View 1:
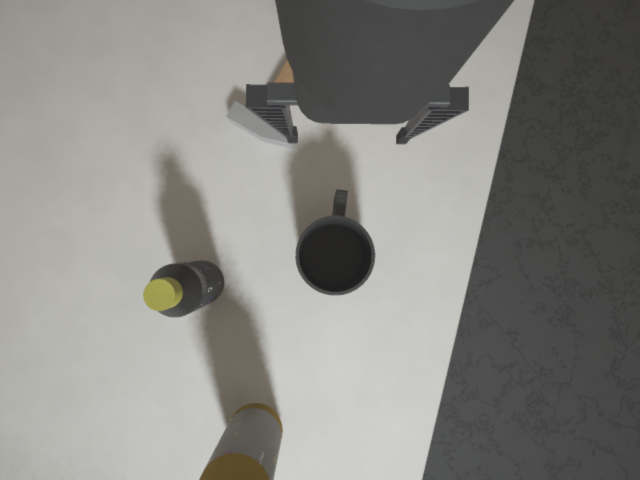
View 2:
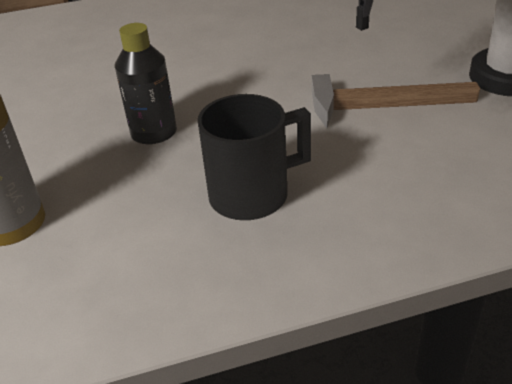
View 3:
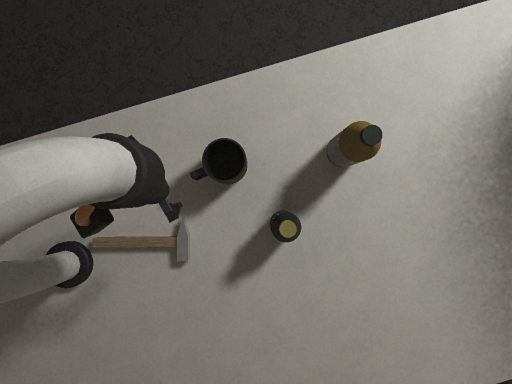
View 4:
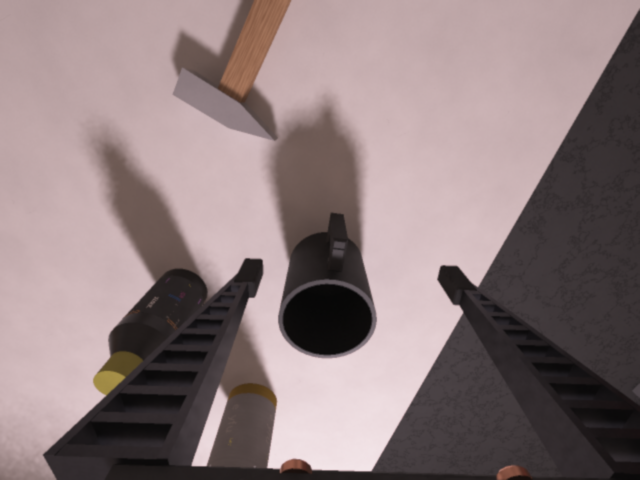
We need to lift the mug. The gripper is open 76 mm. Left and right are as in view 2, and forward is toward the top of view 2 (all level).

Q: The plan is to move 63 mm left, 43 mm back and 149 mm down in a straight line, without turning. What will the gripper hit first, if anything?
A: The mug
